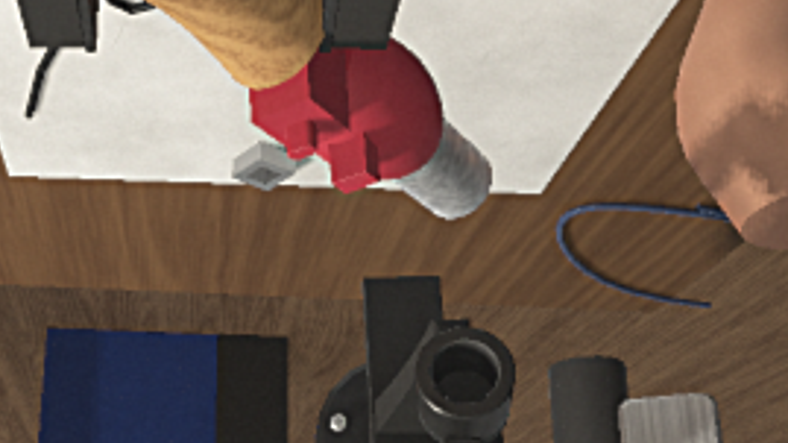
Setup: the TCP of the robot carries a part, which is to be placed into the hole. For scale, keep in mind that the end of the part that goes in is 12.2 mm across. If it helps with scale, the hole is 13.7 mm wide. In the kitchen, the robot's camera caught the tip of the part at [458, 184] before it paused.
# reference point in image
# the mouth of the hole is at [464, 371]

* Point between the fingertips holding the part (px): [207, 25]
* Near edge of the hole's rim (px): [464, 401]
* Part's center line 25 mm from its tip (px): [388, 124]
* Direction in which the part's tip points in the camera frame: [0.61, 0.21, 0.76]
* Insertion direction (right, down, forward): [0.23, 0.34, 0.91]
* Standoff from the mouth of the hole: 0.0568 m
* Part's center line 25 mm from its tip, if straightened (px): [459, 96]

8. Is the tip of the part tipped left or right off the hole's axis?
Right

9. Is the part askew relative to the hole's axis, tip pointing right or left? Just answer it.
Right

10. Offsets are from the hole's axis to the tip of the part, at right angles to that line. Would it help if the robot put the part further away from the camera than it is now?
No

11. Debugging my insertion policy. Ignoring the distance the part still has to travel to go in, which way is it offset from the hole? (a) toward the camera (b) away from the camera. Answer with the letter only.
b

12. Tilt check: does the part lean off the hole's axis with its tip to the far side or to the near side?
Far side
